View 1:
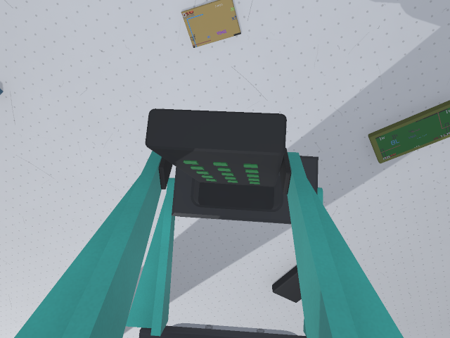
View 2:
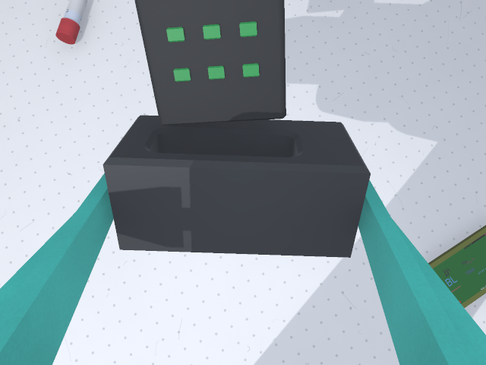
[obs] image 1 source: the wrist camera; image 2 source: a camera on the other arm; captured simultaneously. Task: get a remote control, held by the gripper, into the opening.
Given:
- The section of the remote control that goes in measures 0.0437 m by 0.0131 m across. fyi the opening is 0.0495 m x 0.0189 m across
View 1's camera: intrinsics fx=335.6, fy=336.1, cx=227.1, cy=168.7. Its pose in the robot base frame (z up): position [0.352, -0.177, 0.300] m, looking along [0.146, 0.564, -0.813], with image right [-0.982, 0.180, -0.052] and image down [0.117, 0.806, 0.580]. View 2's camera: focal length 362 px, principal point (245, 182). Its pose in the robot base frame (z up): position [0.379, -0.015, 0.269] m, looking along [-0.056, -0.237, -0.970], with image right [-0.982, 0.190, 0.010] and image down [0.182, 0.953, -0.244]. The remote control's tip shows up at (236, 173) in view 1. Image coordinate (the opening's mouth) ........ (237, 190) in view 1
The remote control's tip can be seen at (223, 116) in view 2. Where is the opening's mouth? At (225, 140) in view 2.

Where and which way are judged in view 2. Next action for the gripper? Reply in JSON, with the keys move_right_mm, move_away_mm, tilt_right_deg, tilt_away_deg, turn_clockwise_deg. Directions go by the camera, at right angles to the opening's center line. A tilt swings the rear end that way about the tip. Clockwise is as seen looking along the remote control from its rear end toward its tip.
{"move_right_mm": 0.4, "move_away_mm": -9.1, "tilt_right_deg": 6, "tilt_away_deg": -1, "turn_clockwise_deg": -1}
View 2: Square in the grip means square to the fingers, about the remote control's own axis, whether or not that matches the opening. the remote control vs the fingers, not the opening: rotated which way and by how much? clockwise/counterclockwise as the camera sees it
clockwise, 2°
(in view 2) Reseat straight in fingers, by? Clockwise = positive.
-2°
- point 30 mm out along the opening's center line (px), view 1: (238, 184)
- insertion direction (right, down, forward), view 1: [0.01, 0.16, 0.99]
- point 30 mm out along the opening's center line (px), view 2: (225, 48)
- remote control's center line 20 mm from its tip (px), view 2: (217, 57)
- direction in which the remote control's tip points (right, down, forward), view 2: [0.07, 0.85, 0.51]
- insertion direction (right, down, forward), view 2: [-0.03, 0.85, 0.52]
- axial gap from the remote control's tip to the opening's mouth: 5 mm
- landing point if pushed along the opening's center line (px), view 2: (223, 130)
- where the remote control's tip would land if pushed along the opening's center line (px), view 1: (236, 174)
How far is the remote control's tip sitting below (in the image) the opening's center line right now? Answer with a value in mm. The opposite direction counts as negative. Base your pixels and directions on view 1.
-9
